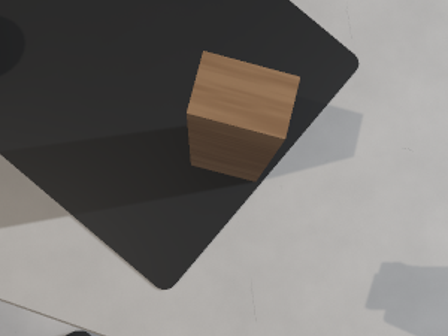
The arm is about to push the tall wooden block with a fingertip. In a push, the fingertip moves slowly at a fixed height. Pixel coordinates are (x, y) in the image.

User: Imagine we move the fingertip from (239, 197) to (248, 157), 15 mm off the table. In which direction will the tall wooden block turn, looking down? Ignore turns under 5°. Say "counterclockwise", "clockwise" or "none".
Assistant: counterclockwise
